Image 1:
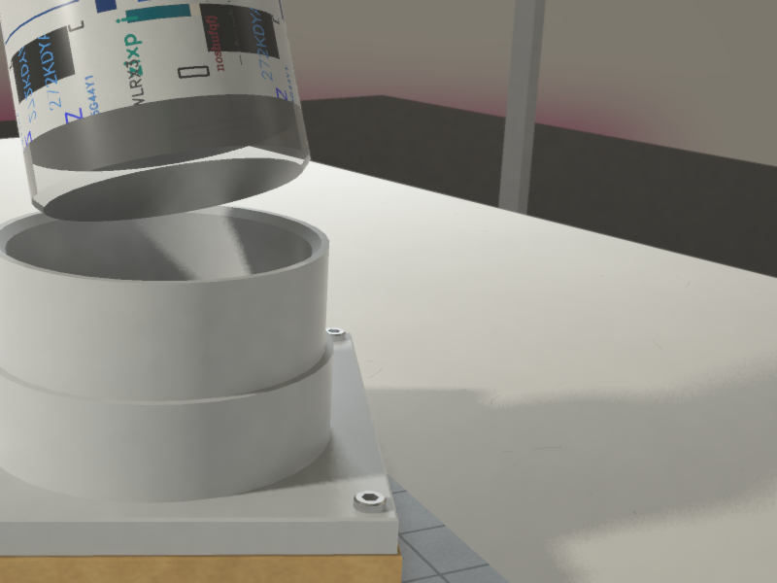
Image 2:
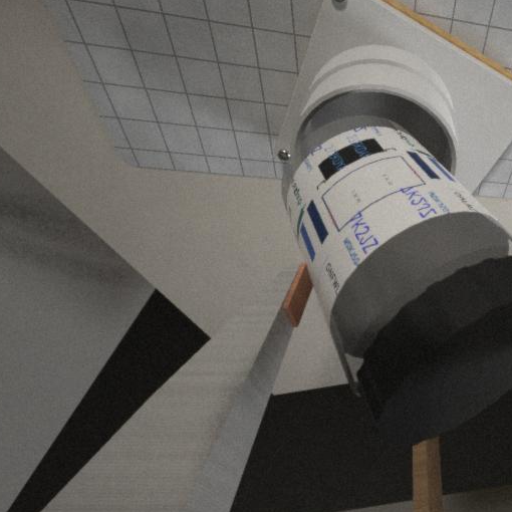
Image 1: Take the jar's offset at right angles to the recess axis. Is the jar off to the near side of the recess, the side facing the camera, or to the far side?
near
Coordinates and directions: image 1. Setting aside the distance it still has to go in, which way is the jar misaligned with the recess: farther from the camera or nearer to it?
Nearer
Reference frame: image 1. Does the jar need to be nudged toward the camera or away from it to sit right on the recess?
Away from it
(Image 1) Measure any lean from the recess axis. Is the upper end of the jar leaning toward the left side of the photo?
Yes
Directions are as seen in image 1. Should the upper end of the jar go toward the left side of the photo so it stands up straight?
No
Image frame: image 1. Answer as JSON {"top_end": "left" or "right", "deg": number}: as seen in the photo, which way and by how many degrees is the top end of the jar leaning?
{"top_end": "left", "deg": 10}
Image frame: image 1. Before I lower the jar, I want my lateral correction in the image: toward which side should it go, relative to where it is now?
The left.
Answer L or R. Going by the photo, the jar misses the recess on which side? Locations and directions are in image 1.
R
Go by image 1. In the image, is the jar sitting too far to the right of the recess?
Yes
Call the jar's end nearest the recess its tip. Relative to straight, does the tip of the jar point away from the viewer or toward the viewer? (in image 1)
toward
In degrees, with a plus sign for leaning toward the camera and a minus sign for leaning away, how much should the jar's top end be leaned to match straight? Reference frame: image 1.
+23°
